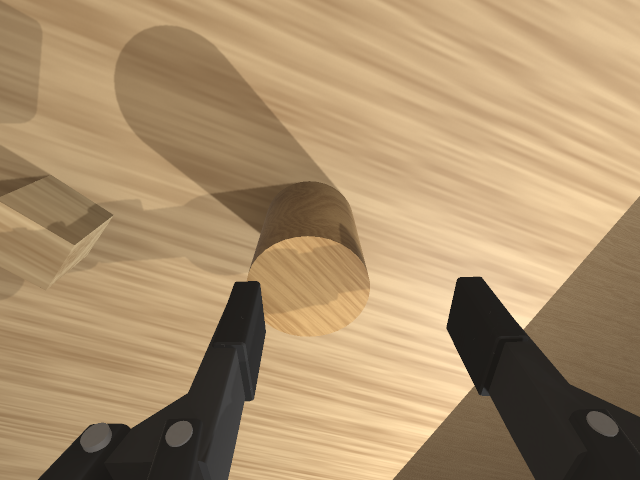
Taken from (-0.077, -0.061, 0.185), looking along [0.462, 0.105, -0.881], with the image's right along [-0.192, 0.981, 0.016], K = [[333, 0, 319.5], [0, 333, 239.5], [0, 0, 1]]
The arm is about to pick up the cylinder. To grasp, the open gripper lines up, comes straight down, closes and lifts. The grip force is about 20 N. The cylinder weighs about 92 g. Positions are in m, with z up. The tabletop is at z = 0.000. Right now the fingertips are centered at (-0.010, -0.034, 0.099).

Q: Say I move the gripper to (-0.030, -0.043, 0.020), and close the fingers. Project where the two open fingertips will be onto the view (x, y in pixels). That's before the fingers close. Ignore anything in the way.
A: (270, 172) and (392, 170)

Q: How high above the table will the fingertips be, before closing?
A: 0.020 m

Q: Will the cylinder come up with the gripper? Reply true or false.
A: false

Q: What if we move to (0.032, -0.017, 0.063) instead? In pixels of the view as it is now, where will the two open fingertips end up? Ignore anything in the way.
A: (296, 330) and (423, 327)

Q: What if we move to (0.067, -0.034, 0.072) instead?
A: (253, 390) and (375, 387)

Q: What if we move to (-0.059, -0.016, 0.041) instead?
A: (336, 132) and (482, 130)

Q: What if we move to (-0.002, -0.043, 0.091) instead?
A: (236, 307) and (408, 304)
